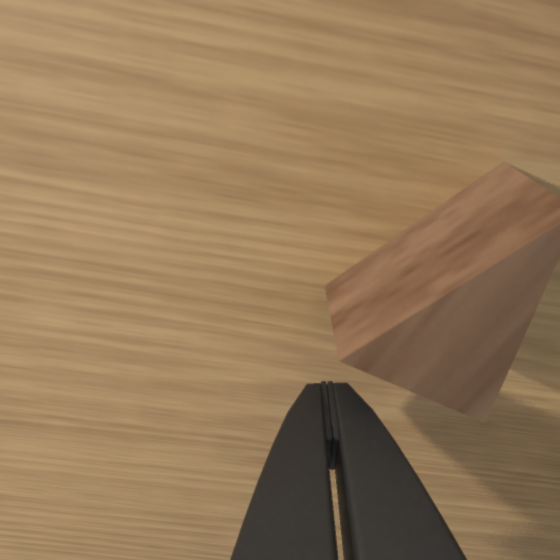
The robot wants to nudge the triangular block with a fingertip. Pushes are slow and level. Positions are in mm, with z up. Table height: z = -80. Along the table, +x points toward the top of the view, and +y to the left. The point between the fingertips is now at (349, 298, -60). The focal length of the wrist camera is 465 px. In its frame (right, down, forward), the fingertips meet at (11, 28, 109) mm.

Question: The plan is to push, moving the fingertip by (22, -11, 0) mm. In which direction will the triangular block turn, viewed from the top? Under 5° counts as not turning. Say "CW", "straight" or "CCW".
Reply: CW
